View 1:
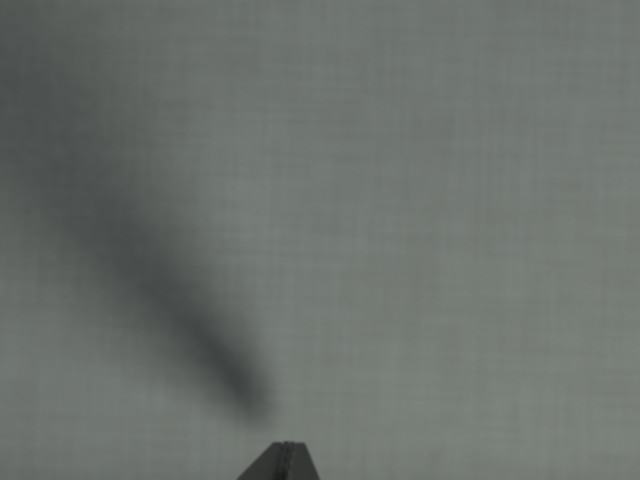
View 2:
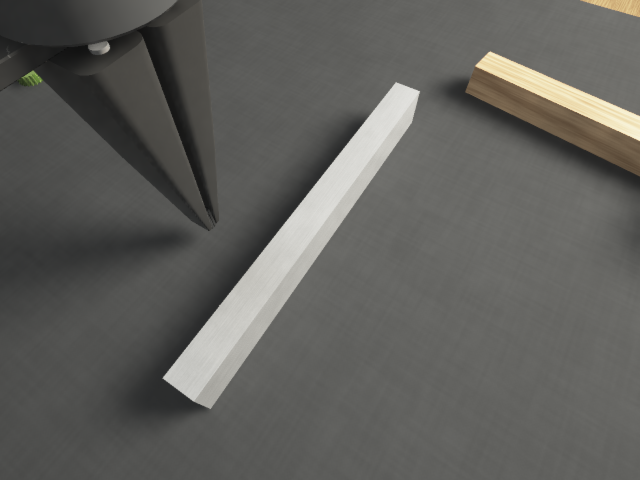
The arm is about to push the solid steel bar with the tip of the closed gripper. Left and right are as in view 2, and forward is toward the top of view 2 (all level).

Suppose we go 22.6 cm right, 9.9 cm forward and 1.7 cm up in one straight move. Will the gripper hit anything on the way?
Yes.
